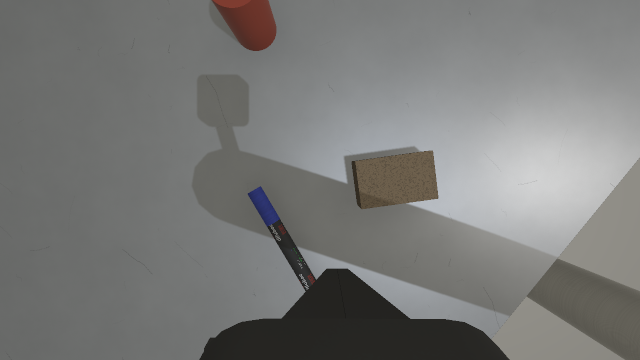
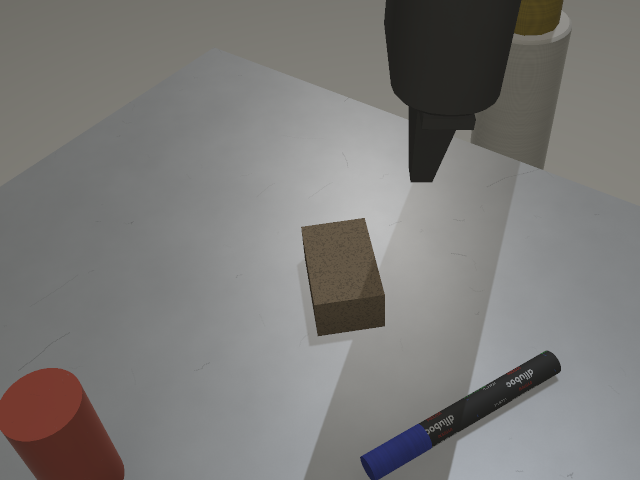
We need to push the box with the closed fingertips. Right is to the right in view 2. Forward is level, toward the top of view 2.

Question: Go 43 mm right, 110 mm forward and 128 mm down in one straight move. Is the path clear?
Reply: Yes
